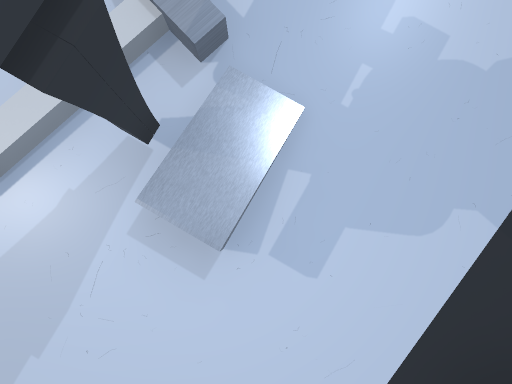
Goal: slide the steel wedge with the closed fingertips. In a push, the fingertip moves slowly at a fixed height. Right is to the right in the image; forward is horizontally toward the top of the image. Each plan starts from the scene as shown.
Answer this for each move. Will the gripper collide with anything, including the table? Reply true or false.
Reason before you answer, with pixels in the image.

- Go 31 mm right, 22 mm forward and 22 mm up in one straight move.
Path of the gripper's tip: (141, 128) to (196, 64)
Height above the table: 12 mm to 34 mm
Nothing is in the way.
Answer: false

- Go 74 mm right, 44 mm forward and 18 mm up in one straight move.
Path of the gripper's tip: (141, 128) to (293, 24)
Height above the table: 12 mm to 30 mm
Nothing is in the way.
Answer: false
